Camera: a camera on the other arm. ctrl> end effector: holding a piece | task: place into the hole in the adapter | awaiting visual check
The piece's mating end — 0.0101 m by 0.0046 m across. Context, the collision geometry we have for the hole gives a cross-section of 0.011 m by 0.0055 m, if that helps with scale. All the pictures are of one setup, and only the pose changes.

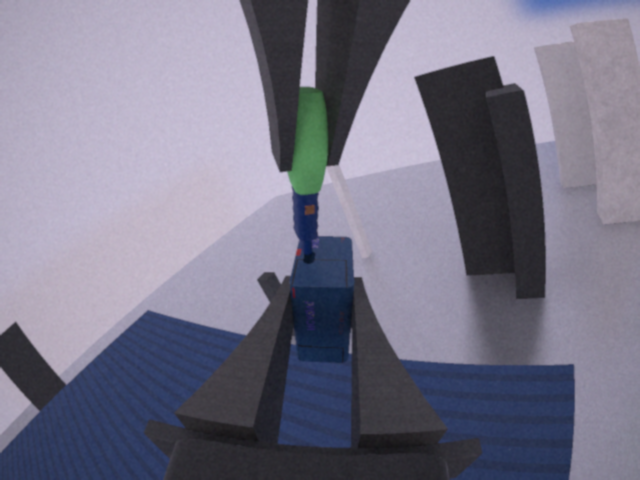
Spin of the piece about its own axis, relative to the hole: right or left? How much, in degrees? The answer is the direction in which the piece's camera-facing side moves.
right, 22°

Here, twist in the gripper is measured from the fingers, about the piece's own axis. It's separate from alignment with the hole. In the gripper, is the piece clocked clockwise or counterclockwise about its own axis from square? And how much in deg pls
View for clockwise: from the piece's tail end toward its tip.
0°

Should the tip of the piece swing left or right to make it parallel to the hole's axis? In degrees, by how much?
right, 1°

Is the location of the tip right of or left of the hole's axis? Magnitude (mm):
left, 1.5 mm

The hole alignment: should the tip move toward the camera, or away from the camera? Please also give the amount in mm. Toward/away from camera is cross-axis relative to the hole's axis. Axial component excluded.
toward, 0.2 mm

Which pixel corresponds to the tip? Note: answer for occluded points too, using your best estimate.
(305, 248)

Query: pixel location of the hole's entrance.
(309, 257)

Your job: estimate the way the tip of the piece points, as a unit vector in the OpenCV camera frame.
[-0.01, 0.80, 0.60]

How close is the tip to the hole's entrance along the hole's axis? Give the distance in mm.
5.1 mm

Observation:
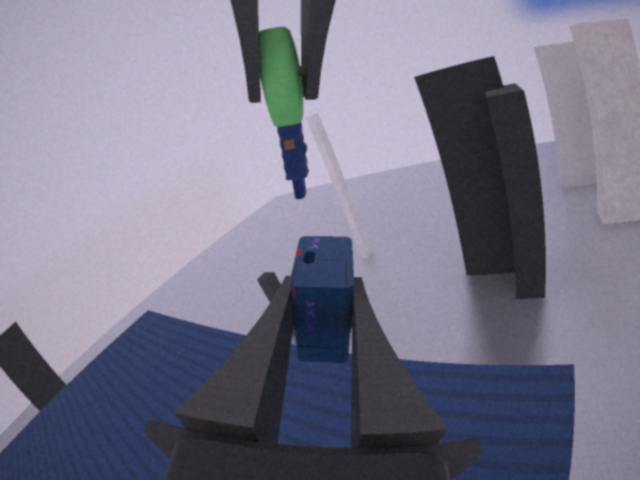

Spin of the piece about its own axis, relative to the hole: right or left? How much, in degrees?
left, 1°

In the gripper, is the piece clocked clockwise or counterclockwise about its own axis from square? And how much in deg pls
clockwise, 14°

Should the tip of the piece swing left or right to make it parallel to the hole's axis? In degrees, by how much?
left, 6°

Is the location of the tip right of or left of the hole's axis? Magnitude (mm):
left, 2.7 mm

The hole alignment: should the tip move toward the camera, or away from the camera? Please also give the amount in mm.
toward, 5.4 mm

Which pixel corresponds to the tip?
(300, 195)

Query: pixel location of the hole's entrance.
(309, 257)

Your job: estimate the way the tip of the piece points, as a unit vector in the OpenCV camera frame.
[0.13, 0.86, 0.49]

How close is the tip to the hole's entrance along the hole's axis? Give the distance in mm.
29.7 mm

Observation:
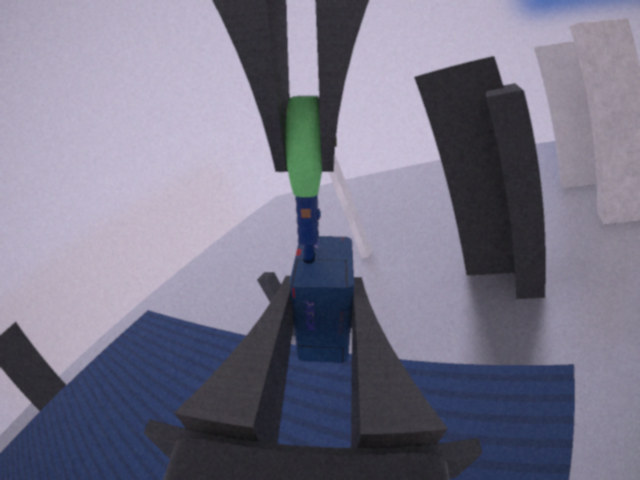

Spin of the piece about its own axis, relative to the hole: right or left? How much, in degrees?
0°

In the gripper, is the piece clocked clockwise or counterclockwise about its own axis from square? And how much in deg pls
0°

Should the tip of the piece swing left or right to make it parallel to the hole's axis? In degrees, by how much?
0°

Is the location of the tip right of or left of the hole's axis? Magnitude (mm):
0.0 mm

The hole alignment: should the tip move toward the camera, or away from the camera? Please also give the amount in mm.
0.0 mm

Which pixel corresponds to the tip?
(309, 254)

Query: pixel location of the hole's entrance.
(309, 257)

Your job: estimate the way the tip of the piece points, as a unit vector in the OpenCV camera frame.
[0.01, 0.86, 0.51]

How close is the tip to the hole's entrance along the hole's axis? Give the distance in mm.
1.5 mm

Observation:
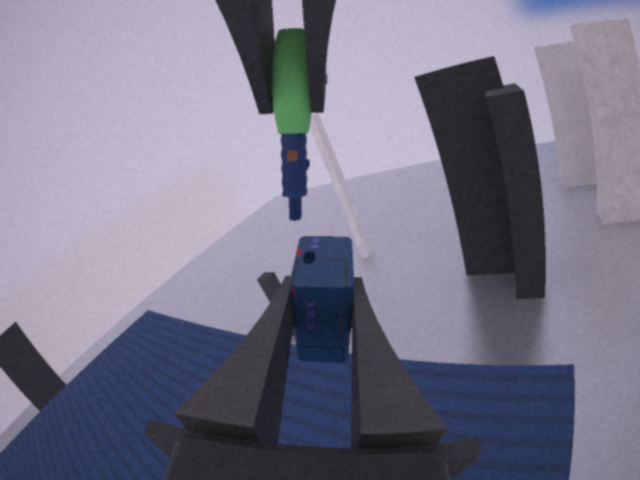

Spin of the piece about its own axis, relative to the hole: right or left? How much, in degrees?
right, 2°

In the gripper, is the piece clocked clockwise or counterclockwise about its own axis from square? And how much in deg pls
counterclockwise, 2°

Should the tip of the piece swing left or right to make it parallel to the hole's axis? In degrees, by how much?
right, 1°

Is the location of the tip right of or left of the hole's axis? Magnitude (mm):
left, 5.0 mm

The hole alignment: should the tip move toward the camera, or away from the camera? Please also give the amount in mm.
away, 12.7 mm

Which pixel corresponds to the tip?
(295, 217)

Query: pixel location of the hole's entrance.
(309, 257)

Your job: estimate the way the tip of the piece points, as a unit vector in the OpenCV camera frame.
[0.00, 0.94, 0.34]

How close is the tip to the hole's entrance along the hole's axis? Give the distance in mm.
27.6 mm

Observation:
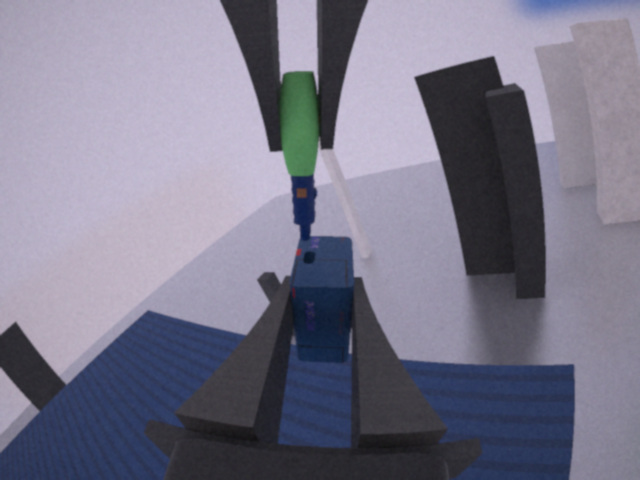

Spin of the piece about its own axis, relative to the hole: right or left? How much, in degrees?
right, 1°

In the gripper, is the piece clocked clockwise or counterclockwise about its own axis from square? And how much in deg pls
clockwise, 6°

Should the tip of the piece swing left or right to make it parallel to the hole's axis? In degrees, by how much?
0°

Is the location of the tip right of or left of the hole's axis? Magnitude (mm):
left, 1.3 mm

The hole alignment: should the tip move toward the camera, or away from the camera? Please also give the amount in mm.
toward, 1.7 mm

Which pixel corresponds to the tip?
(305, 234)

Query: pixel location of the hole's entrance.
(309, 257)

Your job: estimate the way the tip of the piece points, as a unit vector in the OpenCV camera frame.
[0.02, 0.82, 0.57]

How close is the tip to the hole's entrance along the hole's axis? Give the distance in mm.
11.4 mm

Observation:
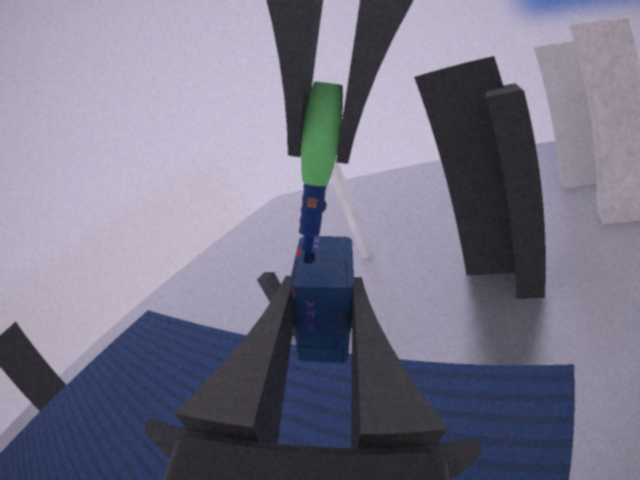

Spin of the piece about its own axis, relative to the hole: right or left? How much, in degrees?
left, 1°

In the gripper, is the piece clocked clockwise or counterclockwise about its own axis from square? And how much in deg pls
0°

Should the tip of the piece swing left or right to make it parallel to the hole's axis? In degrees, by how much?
right, 8°

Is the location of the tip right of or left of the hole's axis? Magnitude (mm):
left, 0.6 mm

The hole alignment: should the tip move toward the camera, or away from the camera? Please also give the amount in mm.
away, 2.7 mm

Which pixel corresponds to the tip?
(307, 247)

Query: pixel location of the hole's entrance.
(309, 257)

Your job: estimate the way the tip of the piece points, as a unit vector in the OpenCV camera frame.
[-0.12, 0.86, 0.50]

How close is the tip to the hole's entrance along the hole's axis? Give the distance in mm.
7.4 mm

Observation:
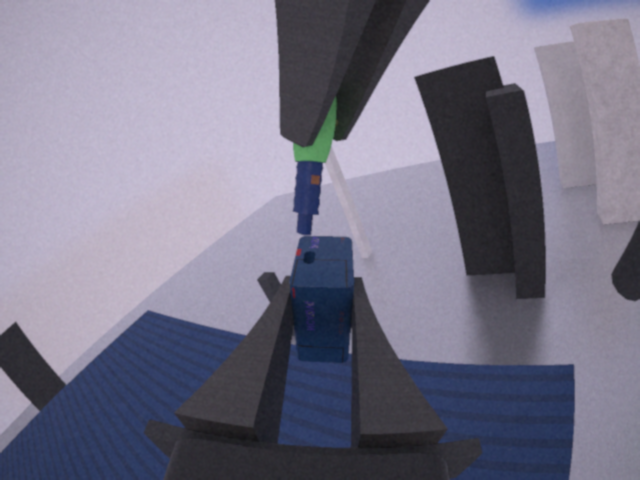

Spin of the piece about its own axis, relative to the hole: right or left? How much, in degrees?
right, 31°

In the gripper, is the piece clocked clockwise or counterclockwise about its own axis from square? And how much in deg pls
clockwise, 23°

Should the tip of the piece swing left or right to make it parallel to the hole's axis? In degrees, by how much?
right, 7°

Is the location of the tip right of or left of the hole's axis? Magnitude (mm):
left, 2.2 mm

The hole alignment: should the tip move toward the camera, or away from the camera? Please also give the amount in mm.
toward, 1.2 mm

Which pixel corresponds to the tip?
(303, 233)

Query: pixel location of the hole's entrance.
(309, 257)

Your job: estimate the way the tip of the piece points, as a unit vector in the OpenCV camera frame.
[-0.09, 0.98, 0.16]

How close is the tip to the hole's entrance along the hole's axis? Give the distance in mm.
12.2 mm

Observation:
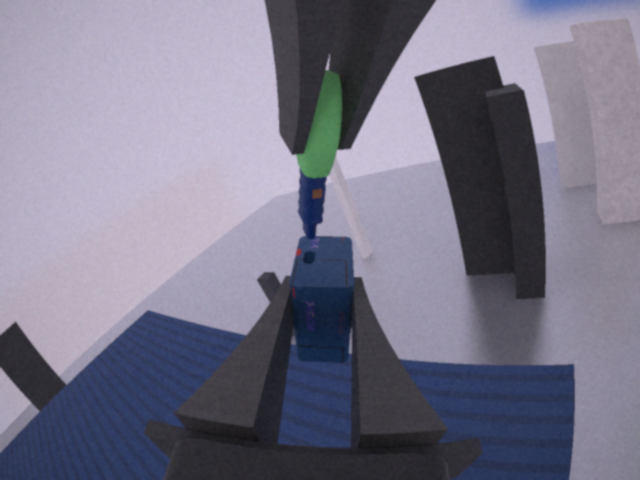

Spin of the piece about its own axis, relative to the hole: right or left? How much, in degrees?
right, 22°

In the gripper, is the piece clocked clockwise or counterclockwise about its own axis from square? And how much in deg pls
clockwise, 6°

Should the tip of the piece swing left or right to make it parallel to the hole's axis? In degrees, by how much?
right, 4°

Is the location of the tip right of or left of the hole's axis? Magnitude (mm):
right, 0.3 mm

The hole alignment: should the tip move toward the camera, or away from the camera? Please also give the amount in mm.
toward, 2.2 mm

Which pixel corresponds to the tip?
(309, 232)

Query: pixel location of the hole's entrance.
(309, 257)

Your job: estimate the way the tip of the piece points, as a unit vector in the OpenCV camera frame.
[-0.07, 0.78, 0.63]

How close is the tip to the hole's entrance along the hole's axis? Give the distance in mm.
12.1 mm
